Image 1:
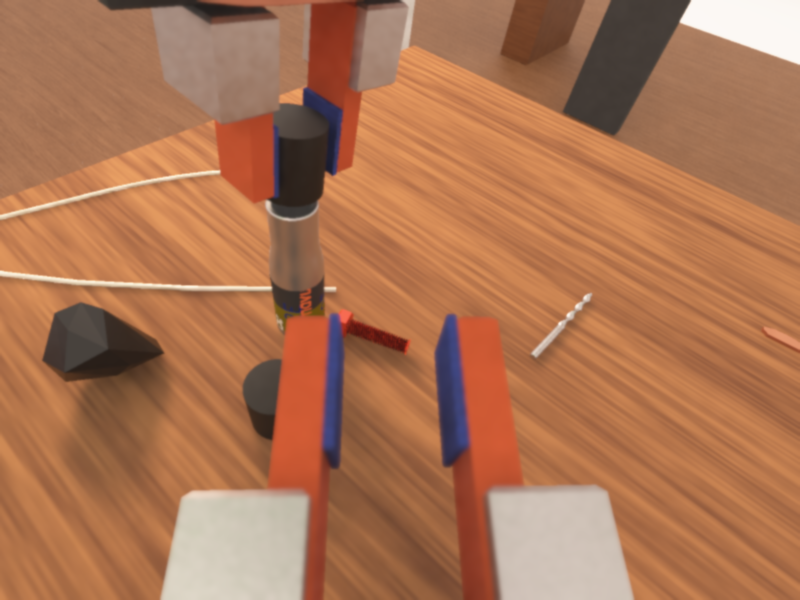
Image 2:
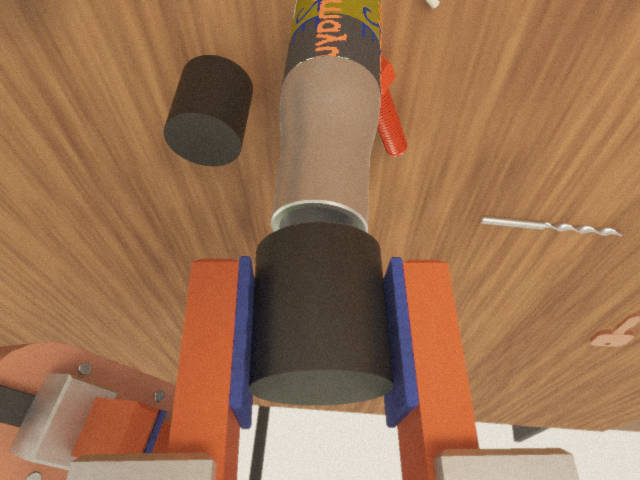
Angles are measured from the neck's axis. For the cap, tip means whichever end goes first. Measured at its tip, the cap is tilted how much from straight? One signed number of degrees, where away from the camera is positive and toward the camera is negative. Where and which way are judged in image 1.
-3°
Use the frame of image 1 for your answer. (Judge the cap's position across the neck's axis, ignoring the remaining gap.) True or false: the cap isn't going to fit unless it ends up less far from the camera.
True
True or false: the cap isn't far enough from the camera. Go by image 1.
False
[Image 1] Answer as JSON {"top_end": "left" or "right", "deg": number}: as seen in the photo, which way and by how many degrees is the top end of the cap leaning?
{"top_end": "right", "deg": 5}
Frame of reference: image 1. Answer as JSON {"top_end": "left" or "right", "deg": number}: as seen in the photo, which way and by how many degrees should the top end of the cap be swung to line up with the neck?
{"top_end": "left", "deg": 5}
